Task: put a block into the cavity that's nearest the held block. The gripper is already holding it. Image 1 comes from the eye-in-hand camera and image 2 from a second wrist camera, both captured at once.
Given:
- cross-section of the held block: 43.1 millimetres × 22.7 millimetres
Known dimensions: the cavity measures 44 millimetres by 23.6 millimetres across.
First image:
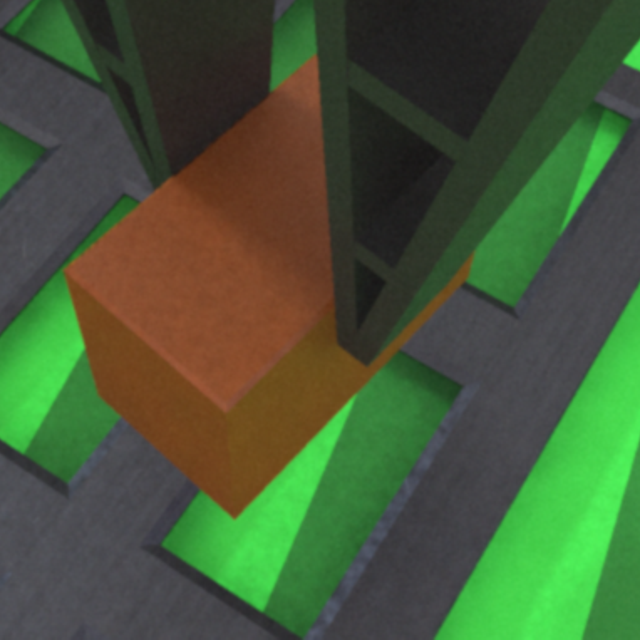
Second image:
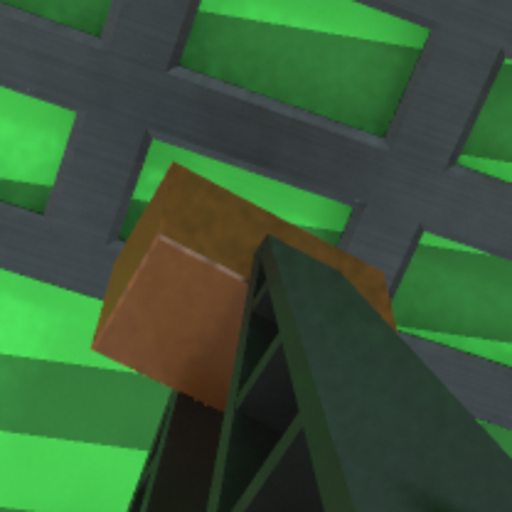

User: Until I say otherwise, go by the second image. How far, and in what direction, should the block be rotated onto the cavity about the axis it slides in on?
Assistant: 9.3 degrees counterclockwise

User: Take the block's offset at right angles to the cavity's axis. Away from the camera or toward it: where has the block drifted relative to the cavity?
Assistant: Toward it

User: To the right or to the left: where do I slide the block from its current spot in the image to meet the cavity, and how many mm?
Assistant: To the left, 2.5 mm
